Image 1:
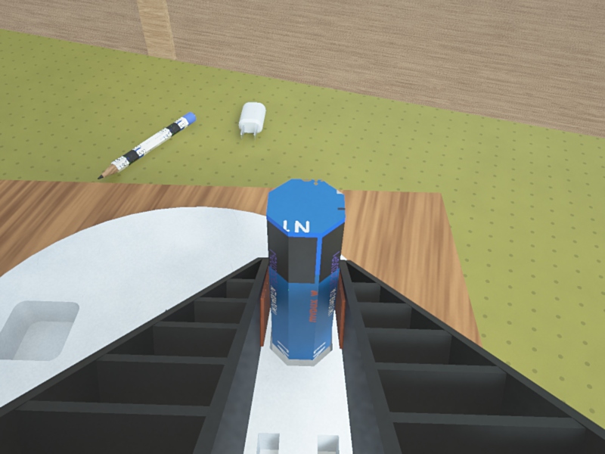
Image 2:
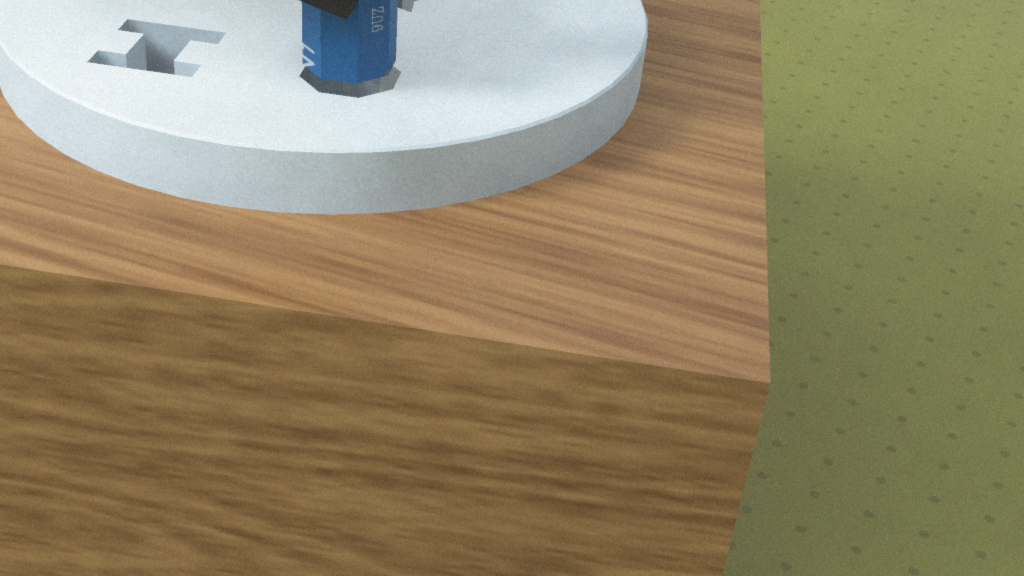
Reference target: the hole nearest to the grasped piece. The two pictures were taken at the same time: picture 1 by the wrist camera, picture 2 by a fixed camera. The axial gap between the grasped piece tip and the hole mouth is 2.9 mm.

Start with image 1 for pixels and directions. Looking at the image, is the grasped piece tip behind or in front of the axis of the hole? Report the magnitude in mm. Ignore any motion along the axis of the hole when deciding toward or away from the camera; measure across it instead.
0 mm
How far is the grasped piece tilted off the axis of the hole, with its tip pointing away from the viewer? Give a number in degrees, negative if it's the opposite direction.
0
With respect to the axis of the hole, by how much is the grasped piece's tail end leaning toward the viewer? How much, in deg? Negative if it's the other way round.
0
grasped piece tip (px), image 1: (301, 333)
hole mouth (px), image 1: (301, 337)
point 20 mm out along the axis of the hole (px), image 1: (302, 303)
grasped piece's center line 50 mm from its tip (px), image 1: (305, 230)
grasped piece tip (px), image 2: (349, 62)
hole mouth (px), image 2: (350, 74)
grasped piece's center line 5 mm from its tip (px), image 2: (349, 41)
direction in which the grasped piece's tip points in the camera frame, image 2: [-0.08, 0.82, 0.57]
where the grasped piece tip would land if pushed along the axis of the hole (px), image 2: (349, 73)
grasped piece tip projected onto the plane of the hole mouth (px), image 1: (301, 338)
